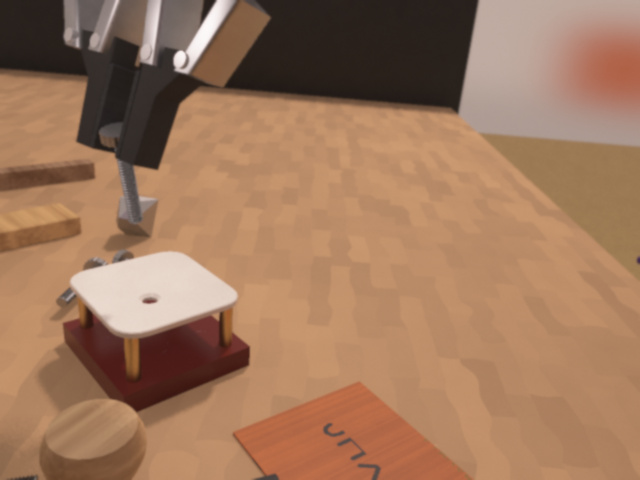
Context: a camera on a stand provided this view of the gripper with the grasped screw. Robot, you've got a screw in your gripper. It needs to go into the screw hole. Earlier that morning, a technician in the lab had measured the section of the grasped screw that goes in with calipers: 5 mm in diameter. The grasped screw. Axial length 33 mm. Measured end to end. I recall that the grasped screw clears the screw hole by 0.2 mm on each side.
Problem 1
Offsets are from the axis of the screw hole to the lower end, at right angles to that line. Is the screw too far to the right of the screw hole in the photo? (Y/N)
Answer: N
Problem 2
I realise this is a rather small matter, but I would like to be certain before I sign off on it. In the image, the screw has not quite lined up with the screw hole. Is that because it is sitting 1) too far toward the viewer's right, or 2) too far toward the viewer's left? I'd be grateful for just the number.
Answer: 2
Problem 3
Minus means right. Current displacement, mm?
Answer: 3.6 mm
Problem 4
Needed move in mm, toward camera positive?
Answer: 4.6 mm
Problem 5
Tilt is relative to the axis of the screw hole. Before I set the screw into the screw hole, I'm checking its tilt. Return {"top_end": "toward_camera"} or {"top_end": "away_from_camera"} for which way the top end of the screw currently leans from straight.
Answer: {"top_end": "toward_camera"}
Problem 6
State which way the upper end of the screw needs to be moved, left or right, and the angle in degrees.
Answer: Right, 6.6 degrees
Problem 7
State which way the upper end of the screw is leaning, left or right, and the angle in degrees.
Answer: Left, 6.6 degrees
